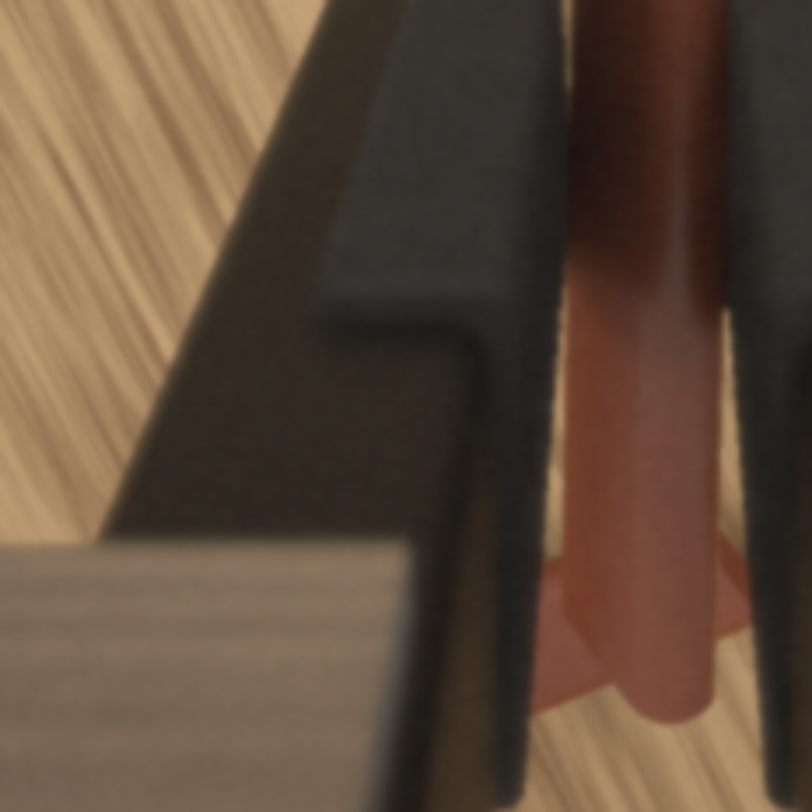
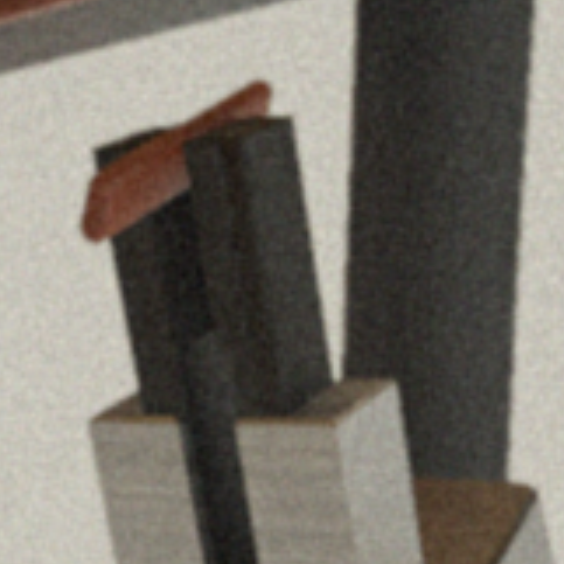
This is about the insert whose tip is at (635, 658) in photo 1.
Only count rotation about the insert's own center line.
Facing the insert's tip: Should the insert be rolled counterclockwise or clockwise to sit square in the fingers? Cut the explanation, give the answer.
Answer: Counterclockwise
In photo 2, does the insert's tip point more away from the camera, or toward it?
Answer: Toward
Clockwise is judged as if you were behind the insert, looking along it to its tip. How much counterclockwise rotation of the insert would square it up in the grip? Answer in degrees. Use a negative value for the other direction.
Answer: -29
